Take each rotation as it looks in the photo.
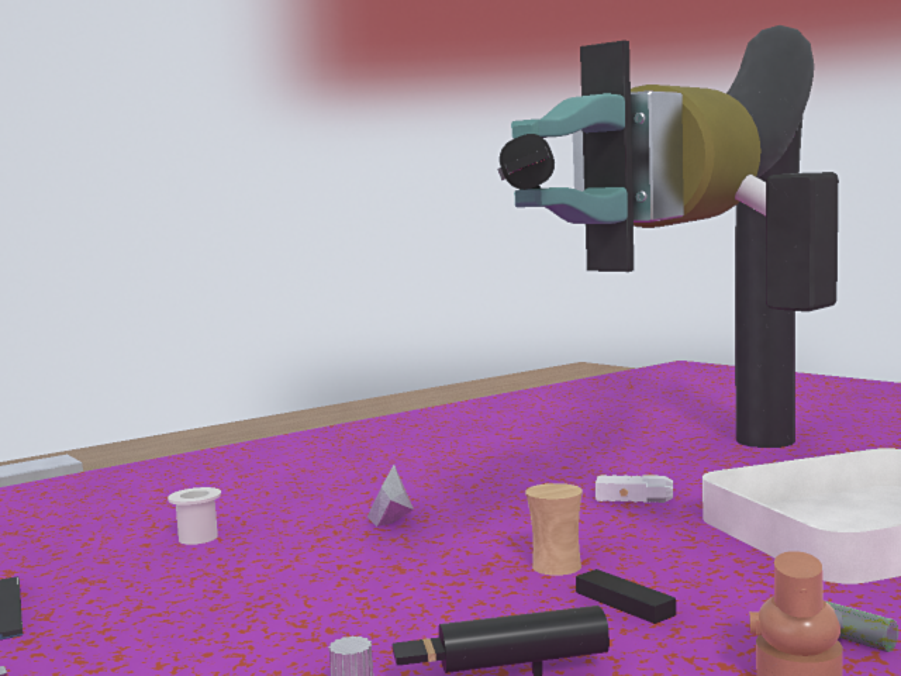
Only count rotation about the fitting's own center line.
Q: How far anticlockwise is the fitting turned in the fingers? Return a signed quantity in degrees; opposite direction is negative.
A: +19
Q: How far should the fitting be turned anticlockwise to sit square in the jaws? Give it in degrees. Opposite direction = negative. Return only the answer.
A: -19
